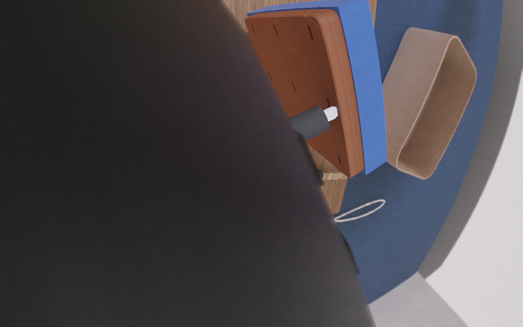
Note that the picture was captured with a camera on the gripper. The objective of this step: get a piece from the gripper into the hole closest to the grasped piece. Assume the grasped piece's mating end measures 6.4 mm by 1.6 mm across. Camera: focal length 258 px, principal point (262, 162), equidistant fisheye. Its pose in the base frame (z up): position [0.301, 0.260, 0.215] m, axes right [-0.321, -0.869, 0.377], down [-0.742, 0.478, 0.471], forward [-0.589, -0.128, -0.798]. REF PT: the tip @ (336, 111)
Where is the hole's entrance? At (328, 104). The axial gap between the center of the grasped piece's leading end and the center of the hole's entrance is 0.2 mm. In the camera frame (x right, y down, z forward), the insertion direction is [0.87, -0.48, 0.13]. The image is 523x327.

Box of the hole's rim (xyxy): [325, 97, 330, 110]
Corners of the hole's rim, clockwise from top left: (325, 97), (328, 98), (330, 110), (328, 109)
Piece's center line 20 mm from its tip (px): (302, 126)
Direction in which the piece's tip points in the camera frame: [0.89, -0.44, 0.10]
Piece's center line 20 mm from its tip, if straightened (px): (304, 128)
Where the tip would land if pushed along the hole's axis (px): (336, 110)
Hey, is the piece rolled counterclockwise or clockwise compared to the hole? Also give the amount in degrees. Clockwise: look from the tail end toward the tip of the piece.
Can't tell exactly from this view: probably between 12.0° clockwise and 26.0° counterclockwise. A closer look or another angle would help.
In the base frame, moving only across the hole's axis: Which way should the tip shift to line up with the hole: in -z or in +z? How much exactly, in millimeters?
-z, 6.9 mm
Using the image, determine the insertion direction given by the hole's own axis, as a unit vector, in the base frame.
[0.00, -1.00, 0.00]
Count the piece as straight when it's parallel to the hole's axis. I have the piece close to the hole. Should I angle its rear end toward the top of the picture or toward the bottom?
Bottom
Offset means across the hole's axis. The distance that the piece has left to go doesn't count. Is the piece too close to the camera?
Yes.
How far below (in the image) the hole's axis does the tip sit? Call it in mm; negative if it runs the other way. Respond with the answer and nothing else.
5.1
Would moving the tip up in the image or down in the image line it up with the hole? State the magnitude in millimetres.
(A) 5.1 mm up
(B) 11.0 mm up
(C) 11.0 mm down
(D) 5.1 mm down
A
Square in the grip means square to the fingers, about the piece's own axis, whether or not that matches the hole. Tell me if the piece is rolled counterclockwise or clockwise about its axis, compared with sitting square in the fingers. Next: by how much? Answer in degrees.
Unclear from this view: somewhere between 46.0° clockwise and 8.0° clockwise. I'd look again from closer, or from another side.
